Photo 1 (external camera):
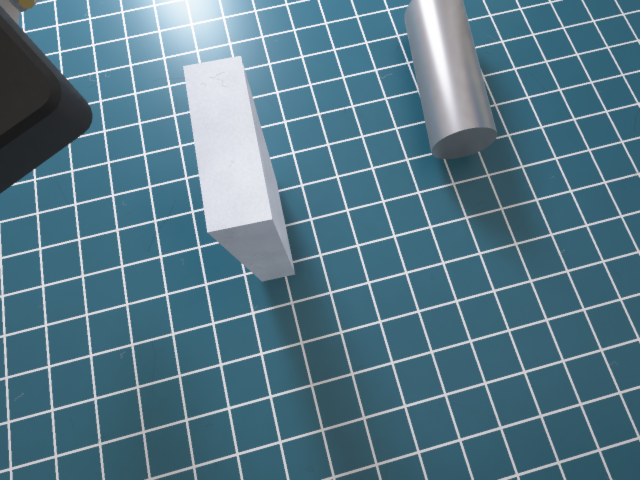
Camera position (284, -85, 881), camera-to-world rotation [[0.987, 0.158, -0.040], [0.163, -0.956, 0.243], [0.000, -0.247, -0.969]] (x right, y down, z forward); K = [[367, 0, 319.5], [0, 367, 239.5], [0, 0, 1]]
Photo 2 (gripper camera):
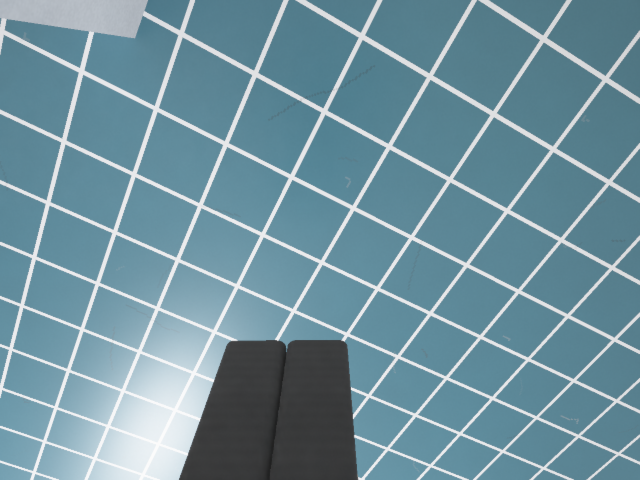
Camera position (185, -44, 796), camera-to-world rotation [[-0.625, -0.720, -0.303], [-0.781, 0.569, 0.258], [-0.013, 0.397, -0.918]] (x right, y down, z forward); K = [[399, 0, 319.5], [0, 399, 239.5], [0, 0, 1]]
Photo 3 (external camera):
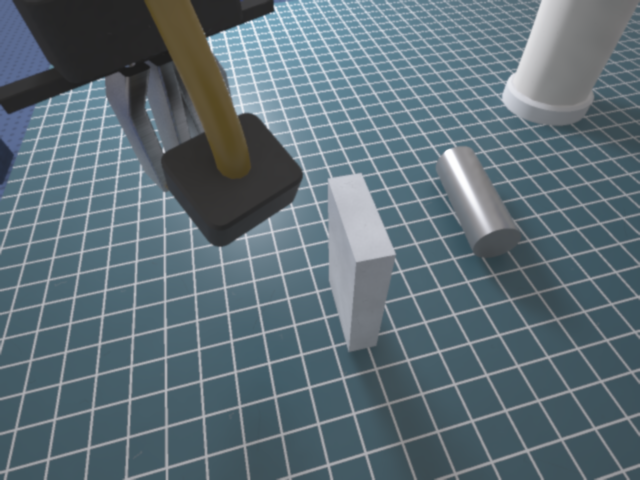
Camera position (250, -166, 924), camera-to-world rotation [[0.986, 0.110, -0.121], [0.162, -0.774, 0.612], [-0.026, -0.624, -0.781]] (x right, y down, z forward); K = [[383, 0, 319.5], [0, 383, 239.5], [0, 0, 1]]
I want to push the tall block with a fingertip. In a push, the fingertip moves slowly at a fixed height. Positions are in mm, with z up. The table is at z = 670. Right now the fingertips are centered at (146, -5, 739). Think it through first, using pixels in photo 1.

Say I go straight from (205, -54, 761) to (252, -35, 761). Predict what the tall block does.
Center of mass: (254, 198)
Path: (108, 203) to (253, 175)
The push is 91 mm up, and the edge of the base is 10 mm past the center of mass.
Tipping takes table friction over about 0.1, and most tables have more.
Answer: It starts to tip over.
